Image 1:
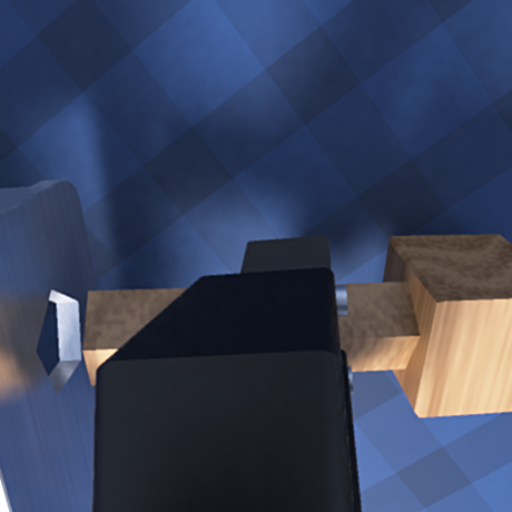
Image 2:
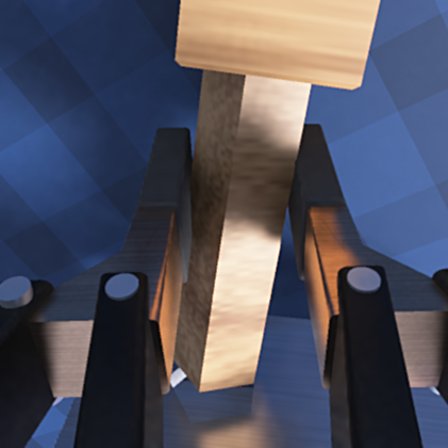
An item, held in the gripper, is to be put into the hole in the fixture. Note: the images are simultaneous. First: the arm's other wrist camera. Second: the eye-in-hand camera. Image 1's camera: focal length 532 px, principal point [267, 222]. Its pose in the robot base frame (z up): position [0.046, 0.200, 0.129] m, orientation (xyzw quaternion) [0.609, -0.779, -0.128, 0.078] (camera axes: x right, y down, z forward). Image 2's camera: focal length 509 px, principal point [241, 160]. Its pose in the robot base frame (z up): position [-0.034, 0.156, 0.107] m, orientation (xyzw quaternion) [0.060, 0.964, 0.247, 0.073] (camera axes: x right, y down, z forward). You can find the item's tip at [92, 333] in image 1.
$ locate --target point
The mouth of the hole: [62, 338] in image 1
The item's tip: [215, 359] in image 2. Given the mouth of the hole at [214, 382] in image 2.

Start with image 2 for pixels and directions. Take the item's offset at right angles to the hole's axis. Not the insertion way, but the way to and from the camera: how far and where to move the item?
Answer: 1.5 mm closer to the camera
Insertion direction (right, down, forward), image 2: [-0.02, 0.87, 0.49]
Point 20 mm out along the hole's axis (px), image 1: [149, 334]
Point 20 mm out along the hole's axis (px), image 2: [214, 325]

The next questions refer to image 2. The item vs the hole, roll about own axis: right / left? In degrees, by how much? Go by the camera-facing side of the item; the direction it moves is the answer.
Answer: Right, 7°

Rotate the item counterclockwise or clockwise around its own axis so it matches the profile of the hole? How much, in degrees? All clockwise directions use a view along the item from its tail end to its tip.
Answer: Clockwise, 7°
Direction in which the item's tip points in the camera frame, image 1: [-0.99, 0.01, -0.14]

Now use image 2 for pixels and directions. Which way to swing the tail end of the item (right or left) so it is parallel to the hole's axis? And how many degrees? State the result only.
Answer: Left, 8°

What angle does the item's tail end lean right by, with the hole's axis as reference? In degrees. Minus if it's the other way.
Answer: 8
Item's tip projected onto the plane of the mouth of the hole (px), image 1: [64, 335]
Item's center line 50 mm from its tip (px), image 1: [307, 325]
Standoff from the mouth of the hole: 0.65 cm

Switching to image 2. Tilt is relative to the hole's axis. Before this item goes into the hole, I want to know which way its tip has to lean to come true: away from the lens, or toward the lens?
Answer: Away from the lens
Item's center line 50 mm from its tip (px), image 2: [244, 173]
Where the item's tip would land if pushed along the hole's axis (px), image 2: [215, 377]

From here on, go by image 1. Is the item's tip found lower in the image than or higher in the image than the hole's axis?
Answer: Higher

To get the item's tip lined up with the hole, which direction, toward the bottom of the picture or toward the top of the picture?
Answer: Down
